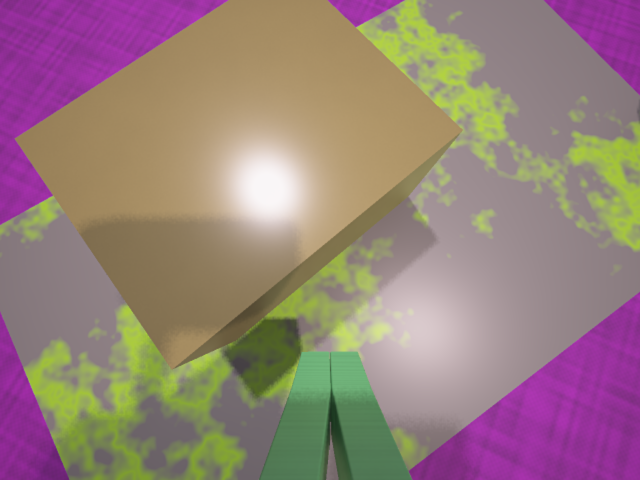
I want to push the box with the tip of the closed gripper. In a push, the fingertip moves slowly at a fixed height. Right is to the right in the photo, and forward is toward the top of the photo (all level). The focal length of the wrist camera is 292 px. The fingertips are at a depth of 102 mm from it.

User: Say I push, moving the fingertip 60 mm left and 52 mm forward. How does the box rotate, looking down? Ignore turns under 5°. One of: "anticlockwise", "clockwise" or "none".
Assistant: clockwise

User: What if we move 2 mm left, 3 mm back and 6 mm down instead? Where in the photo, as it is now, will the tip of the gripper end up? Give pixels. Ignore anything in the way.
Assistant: [324, 379]

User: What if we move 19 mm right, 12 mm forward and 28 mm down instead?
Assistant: [369, 331]

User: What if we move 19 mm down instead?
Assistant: [328, 364]

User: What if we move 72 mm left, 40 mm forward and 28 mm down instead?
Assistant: [174, 269]

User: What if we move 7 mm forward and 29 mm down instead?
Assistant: [327, 342]

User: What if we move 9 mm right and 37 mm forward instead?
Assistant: [353, 270]

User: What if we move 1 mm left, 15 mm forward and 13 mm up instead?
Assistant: [326, 334]
